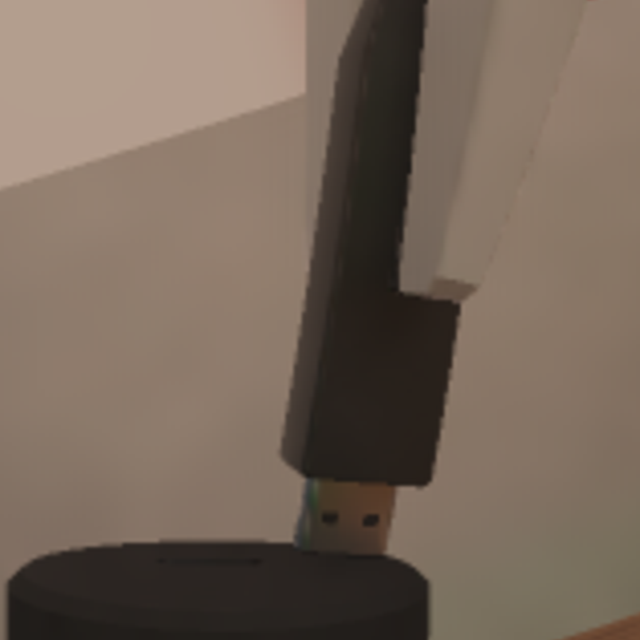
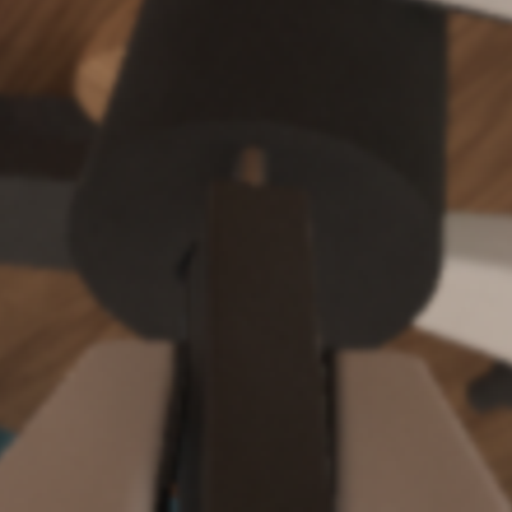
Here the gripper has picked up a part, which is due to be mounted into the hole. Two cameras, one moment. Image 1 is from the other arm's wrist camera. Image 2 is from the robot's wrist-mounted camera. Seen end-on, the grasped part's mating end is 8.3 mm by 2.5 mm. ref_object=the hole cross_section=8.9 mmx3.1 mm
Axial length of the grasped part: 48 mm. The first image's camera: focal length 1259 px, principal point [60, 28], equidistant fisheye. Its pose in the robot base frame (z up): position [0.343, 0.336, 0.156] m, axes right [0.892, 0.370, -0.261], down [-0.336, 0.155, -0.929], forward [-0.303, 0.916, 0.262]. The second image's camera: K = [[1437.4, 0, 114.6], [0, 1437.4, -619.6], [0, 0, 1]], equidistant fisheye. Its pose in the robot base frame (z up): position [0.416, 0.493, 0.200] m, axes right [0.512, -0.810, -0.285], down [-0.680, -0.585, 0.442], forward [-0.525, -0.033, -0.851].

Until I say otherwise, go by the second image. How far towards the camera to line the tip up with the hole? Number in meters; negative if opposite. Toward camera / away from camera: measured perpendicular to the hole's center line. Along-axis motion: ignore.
-0.011
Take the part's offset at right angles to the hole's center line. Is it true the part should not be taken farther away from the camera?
No
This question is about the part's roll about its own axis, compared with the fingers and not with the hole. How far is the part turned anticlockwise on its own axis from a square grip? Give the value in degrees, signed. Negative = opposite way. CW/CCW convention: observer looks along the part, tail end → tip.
-9
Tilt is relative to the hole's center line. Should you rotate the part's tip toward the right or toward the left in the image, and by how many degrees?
Toward the right, 7°
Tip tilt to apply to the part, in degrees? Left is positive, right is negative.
-7°
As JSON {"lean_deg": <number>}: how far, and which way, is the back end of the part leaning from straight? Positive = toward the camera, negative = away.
{"lean_deg": 7}
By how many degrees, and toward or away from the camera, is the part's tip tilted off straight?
7 degrees, away from the camera.
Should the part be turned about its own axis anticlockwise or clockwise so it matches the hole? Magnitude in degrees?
13° clockwise
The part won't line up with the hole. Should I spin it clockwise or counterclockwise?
Spin it 13° clockwise.
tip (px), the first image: [338, 552]
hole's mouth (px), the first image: [209, 561]
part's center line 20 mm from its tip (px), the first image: [378, 323]
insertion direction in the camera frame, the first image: [-0.02, 0.97, -0.25]
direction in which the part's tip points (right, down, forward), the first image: [-0.15, 0.98, -0.14]
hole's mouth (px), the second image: [204, 255]
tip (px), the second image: [245, 183]
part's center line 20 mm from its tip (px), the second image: [248, 339]
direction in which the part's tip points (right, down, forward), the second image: [0.07, -0.09, 0.99]
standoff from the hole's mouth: 0.001 m
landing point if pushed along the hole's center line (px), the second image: [246, 178]
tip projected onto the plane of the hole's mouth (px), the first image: [338, 559]
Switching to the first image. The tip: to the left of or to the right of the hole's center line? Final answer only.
right
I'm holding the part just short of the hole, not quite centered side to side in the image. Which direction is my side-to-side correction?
Leftward.
